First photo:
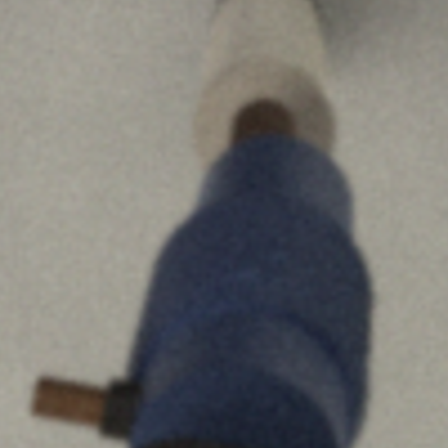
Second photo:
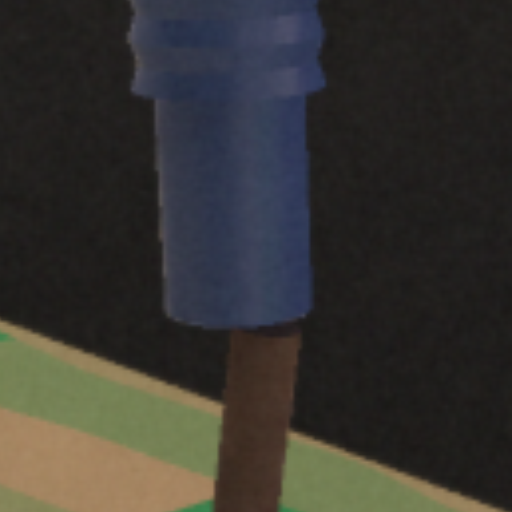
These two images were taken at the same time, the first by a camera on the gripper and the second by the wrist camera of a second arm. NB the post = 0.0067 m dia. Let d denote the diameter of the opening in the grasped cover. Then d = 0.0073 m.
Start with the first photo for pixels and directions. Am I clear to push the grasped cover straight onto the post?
Not yet. Tilt the grasped cover's tail end 3° right and 9° up in the image, pivoting on its leading end. Move the grasped cover 1 mm left and 3 mm up in the image. Then slide it straight on.
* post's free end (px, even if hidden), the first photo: (263, 176)
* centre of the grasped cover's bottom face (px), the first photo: (275, 210)
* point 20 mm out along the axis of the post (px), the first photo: (262, 219)
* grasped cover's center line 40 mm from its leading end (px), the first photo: (246, 392)
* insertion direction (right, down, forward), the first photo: [-0.01, -0.35, 0.94]
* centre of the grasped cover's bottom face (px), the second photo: (239, 311)
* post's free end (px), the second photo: (266, 326)
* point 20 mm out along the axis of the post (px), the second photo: (290, 123)
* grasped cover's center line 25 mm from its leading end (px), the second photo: (227, 48)
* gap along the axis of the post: 1 mm
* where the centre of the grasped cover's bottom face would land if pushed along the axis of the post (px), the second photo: (237, 325)
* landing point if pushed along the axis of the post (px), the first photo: (275, 207)
